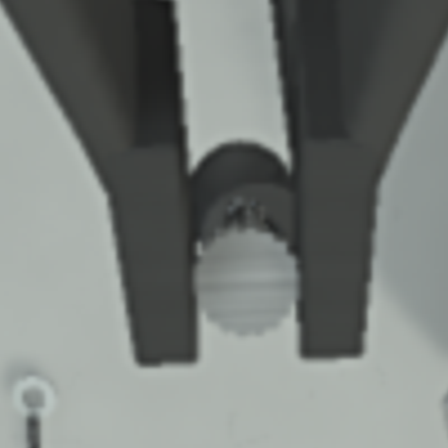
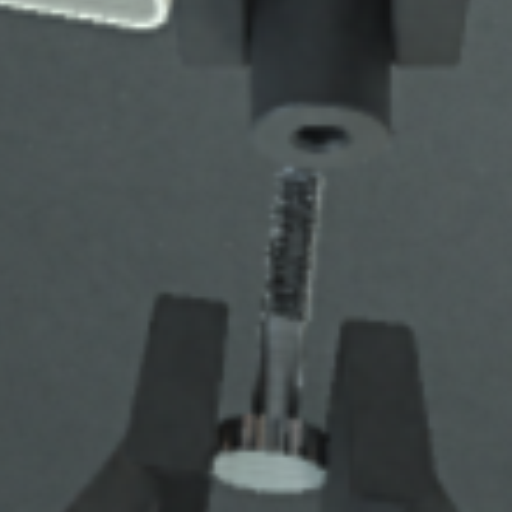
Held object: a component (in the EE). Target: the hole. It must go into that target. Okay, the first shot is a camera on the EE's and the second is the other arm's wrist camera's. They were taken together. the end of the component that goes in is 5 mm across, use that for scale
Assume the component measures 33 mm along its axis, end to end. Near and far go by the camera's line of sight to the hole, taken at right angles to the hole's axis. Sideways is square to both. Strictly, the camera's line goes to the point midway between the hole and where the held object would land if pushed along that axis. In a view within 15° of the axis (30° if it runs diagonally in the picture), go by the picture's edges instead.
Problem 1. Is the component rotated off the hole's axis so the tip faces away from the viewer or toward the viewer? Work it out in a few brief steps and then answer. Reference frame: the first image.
If it were straight, the component would be seen about 16° from end-on
It's seen about 13° from end-on
Its tail end leans 16 - 13 = 3° toward the viewer, so its tip points away from the viewer
So: Away
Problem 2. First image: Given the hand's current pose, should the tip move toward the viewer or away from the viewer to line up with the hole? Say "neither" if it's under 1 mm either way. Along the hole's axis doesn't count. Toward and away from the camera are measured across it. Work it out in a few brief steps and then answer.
The first image: tip at (243, 216), hole at (259, 240)
The second image: tip at (300, 178), hole at (320, 139)
Let g be the gap along the axis, d the offset away from the first image's camera, and s the offset to the right in the first image
s ≈ -0.6 mm
In the first image it looks -3.5 mm out along the axis: 0.29 g + 0.96 d = -3.5
In the second image it looks 4.0 mm out along the axis: 0.89 g + 0.43 d - 0.12 s = 4.0
Solving: g = 7.2 mm, d = -5.8 mm
So: Away
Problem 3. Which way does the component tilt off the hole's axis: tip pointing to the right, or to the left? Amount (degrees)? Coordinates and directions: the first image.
Right, 5 degrees
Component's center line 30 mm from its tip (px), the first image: (246, 277)
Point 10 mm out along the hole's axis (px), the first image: (268, 262)
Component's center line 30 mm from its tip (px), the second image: (270, 447)
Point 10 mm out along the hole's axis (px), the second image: (320, 224)
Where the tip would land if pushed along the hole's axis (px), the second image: (300, 115)
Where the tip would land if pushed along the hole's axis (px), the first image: (237, 201)
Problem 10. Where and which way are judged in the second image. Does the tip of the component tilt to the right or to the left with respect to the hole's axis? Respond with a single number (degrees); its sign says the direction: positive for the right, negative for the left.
+5
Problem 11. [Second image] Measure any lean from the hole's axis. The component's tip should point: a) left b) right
a
